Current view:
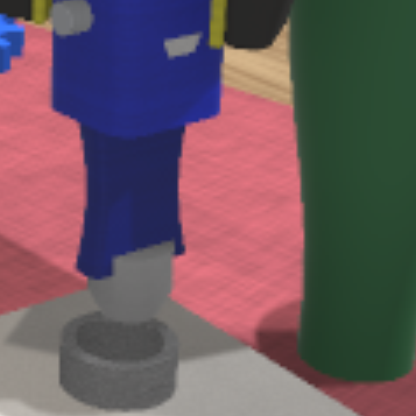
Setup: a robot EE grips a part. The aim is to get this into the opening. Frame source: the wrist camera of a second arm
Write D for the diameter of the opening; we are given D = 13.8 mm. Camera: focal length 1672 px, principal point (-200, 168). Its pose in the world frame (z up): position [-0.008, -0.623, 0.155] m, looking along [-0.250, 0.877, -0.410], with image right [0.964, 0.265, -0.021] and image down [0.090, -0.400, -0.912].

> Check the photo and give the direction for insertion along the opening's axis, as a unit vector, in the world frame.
[0.00, 0.00, -1.00]
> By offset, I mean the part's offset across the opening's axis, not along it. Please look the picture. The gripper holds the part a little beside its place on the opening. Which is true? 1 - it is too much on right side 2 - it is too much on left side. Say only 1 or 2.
1
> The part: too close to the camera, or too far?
Too far
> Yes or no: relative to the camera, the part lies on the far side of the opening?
Yes
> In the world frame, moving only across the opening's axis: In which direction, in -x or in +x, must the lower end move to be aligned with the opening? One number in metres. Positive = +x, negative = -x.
-0.0009
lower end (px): (128, 310)
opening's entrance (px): (119, 339)
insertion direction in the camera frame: [0.02, 0.91, 0.41]
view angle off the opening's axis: 60 degrees
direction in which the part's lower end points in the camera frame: [0.05, 0.93, 0.37]
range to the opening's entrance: 27.4 cm
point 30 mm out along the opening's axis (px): (130, 168)
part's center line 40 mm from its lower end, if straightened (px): (144, 79)
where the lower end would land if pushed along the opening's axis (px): (127, 326)
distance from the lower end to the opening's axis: 0.0044 m
